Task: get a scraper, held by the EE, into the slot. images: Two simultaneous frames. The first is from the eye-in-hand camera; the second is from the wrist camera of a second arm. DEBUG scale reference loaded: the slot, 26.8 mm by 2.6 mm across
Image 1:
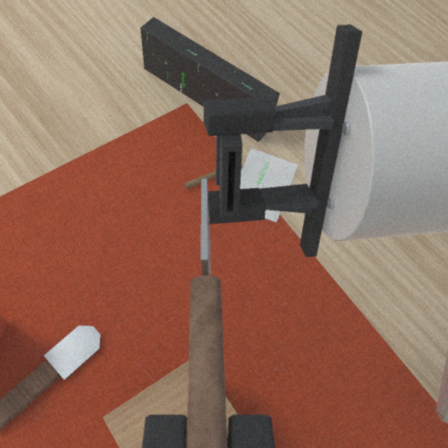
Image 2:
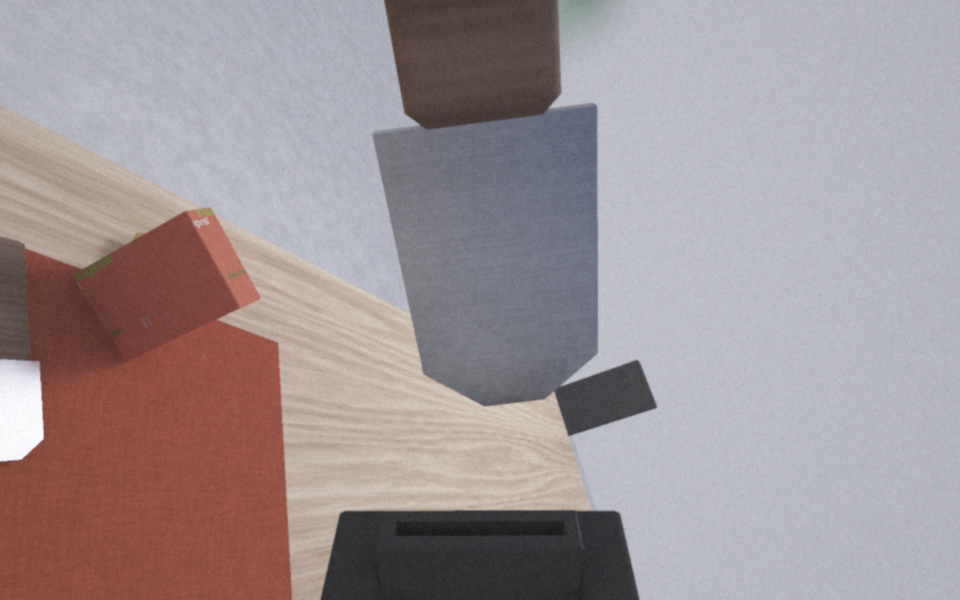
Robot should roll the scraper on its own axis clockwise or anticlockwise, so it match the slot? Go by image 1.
clockwise

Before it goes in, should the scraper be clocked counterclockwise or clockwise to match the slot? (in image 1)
clockwise

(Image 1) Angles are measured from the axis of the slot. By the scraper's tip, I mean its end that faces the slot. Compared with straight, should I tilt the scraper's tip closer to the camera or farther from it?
Farther from the camera.

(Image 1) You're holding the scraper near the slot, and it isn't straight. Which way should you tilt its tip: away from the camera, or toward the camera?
away

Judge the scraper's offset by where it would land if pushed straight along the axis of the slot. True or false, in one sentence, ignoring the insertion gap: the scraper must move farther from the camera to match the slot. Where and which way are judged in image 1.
True, it must move farther from the camera.

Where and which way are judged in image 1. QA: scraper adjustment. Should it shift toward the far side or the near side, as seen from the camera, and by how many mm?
Far side, 6.0 mm

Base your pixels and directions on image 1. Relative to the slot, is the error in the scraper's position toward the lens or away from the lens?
Toward the lens

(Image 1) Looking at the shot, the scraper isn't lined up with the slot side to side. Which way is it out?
Left

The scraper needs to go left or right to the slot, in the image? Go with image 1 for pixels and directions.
Right

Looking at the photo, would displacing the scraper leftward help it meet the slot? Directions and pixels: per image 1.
No
